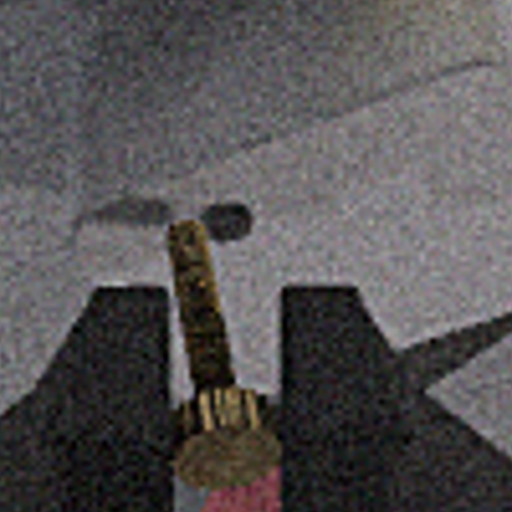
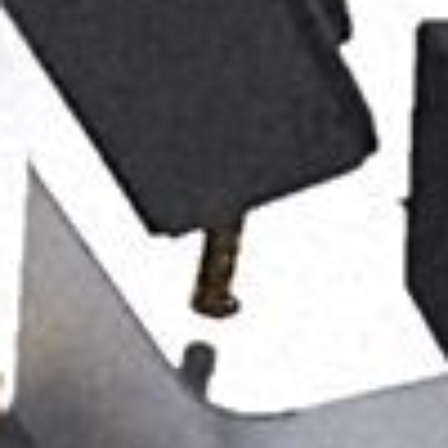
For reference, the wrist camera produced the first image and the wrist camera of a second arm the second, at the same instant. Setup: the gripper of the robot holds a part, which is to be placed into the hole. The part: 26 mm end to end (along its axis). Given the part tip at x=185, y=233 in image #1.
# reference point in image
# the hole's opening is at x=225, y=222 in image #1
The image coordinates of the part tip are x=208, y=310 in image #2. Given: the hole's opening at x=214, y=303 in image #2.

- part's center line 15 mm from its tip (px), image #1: x=208, y=354
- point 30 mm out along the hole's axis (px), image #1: x=252, y=466
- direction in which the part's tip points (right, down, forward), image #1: [-0.14, -0.75, 0.65]
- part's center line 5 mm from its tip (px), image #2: x=217, y=264
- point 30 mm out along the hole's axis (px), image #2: x=251, y=26
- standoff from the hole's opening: 2.3 mm
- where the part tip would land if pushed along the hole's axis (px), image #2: x=205, y=330
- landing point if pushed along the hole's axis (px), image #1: x=184, y=216

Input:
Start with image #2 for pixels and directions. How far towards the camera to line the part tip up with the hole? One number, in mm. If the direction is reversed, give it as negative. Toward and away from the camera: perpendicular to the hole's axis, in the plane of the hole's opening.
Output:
-4.1

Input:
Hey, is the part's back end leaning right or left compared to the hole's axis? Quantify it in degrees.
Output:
3° right

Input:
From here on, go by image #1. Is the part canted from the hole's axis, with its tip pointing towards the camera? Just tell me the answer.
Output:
yes

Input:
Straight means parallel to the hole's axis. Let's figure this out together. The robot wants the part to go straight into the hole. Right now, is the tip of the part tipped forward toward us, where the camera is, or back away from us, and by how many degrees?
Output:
Forward toward us, 4 degrees.
